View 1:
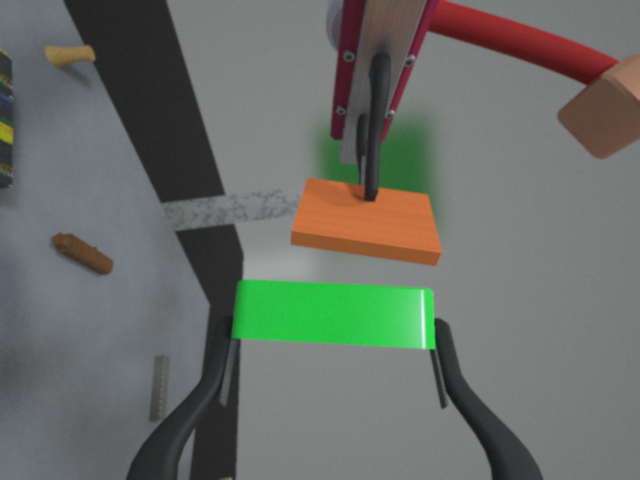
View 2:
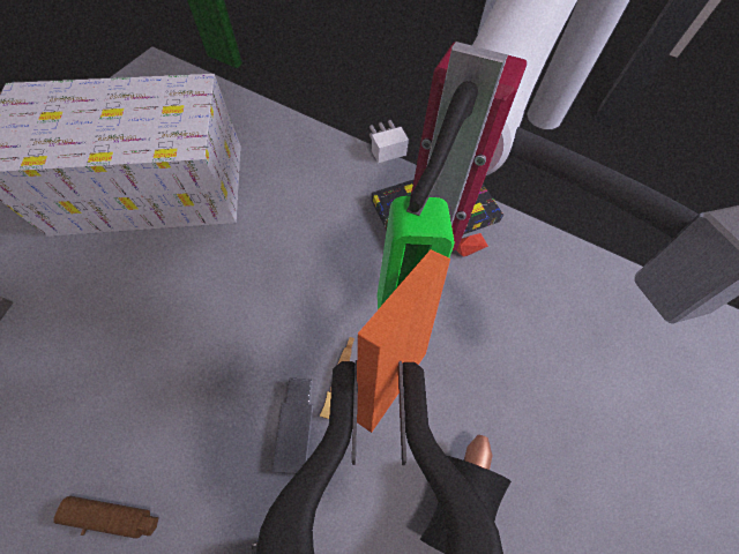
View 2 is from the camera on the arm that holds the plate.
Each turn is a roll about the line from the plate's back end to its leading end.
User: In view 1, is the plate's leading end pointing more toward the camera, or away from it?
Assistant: Toward

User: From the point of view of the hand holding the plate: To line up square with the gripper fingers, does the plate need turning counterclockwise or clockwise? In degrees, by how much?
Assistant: 2° counterclockwise
